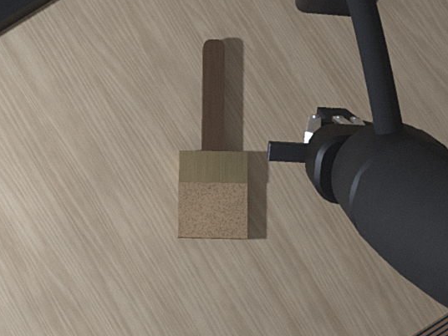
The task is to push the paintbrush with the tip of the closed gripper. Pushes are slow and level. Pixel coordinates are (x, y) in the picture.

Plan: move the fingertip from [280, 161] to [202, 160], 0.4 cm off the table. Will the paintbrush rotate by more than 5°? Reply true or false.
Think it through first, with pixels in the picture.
In the picture, it goes mostly left.
The center of mass is at [212, 160].
The push's line passes through the center of mass.
Pushing left, through the center of mass, slides it with almost no turn.
Answer: false
